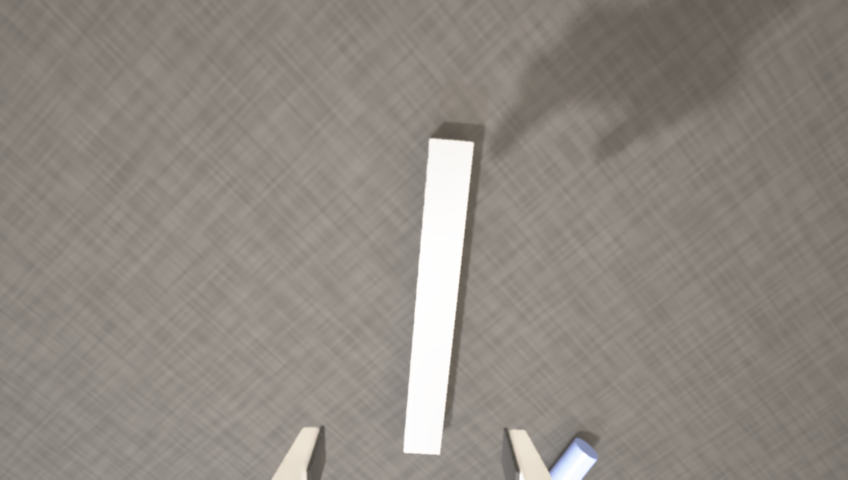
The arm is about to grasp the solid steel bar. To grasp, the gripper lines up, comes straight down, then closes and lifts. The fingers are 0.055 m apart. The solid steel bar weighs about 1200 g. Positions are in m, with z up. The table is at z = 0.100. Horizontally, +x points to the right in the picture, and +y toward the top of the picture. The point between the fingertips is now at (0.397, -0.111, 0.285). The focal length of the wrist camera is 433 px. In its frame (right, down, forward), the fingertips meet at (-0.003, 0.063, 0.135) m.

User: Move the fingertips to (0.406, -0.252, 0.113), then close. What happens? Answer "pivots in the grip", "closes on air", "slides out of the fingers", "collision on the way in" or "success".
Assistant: pivots in the grip

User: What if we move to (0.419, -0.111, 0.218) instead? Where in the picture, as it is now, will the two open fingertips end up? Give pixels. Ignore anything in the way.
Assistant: (404, 338) and (523, 340)

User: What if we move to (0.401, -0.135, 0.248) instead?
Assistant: (358, 429) and (493, 430)

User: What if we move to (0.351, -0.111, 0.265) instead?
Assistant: (205, 403) and (361, 405)

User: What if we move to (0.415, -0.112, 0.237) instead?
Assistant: (391, 363) and (522, 365)

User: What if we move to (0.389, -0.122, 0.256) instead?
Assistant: (320, 414) and (464, 415)

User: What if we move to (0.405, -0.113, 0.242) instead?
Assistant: (366, 372) and (501, 374)

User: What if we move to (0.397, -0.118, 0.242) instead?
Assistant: (348, 383) and (482, 385)

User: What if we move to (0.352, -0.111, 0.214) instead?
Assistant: (259, 336) and (377, 337)
